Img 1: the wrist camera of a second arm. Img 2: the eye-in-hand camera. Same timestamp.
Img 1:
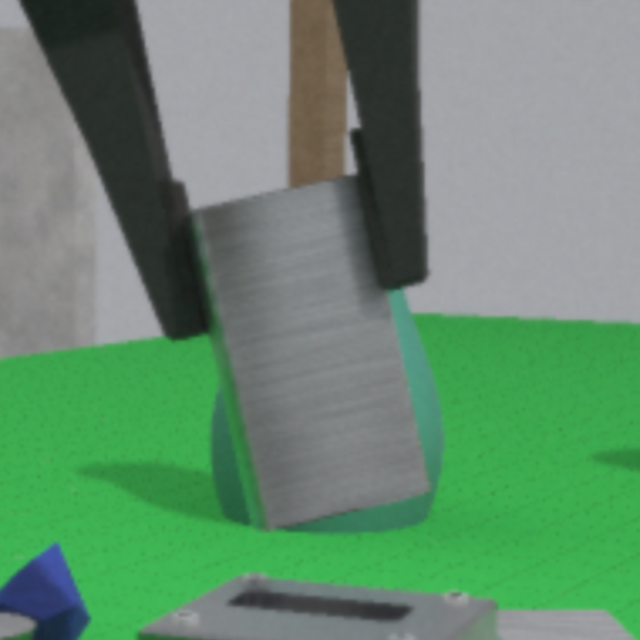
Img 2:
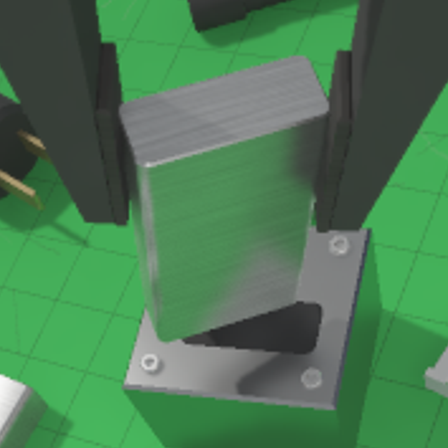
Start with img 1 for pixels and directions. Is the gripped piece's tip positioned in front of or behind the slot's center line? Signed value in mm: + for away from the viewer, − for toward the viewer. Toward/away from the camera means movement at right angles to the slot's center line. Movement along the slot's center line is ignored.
3
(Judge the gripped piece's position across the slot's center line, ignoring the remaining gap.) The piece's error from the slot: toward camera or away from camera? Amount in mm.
Away from camera, 3 mm.
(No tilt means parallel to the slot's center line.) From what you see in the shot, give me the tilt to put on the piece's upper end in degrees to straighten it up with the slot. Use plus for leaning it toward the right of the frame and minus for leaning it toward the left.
13.6°
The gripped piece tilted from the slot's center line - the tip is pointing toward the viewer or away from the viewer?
Toward
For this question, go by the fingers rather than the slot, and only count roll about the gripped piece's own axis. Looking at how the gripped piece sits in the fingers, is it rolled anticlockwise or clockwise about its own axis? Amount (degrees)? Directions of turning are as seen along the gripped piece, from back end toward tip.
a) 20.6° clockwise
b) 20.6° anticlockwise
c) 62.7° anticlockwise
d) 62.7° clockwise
b
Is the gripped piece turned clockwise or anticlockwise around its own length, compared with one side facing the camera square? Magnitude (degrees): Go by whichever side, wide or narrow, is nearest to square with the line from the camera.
12.2° anticlockwise
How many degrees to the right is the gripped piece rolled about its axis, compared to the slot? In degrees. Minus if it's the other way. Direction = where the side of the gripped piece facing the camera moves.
31.6
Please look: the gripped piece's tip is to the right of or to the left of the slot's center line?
Right
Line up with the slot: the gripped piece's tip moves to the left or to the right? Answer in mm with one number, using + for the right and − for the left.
-3
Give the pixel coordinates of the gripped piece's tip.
(340, 511)
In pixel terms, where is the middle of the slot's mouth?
(319, 605)
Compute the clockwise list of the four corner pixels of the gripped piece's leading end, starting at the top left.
(250, 529), (415, 490), (433, 492), (263, 533)
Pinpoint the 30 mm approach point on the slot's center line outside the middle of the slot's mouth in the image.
(323, 415)
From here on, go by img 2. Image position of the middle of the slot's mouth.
(250, 323)
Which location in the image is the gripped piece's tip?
(221, 299)
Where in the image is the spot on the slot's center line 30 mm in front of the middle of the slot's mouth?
(215, 231)
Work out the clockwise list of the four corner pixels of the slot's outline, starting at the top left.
(191, 294), (325, 303), (314, 355), (178, 343)
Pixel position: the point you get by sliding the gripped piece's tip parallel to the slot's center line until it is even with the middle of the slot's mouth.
(237, 339)
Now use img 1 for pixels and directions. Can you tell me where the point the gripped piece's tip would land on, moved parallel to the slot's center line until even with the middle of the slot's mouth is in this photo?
(338, 601)
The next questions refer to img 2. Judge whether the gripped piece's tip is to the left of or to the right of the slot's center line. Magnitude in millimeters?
4 mm left
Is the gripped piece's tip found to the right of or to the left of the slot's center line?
Left
